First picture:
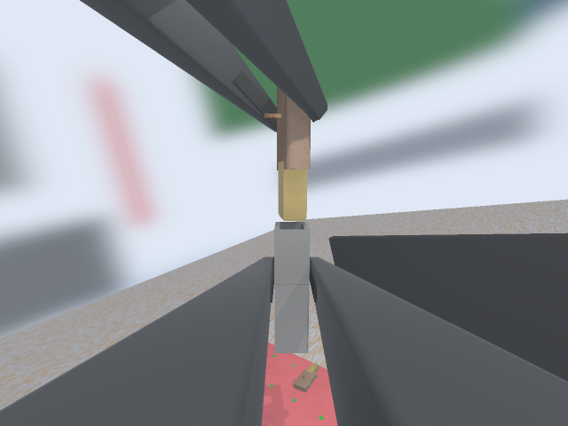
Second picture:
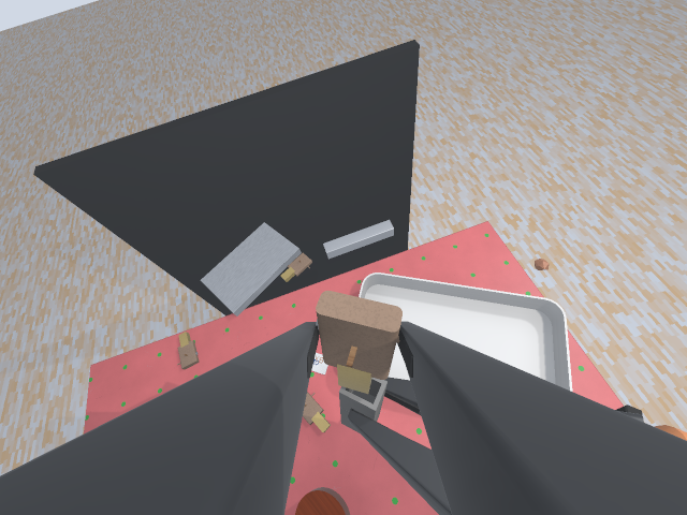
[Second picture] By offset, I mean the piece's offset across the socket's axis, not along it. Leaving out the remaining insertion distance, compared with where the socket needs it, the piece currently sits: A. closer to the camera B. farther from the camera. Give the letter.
B
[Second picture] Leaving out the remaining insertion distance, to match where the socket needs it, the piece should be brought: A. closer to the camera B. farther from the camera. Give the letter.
A
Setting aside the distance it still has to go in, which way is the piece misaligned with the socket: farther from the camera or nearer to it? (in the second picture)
Farther
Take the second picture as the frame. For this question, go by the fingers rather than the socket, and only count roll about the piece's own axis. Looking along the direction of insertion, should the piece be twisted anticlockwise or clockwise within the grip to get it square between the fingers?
anticlockwise
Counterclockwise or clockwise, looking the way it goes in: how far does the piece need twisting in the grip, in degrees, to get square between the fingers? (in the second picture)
counterclockwise, 16 degrees
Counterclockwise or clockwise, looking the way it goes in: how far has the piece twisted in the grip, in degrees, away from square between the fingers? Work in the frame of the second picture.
clockwise, 16 degrees
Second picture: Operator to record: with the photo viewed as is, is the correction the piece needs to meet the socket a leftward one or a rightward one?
Rightward
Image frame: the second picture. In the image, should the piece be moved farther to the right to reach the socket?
Yes
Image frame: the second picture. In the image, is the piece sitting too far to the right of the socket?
No
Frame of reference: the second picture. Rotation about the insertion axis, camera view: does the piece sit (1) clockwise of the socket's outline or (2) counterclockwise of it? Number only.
2
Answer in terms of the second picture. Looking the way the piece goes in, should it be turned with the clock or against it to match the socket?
With it
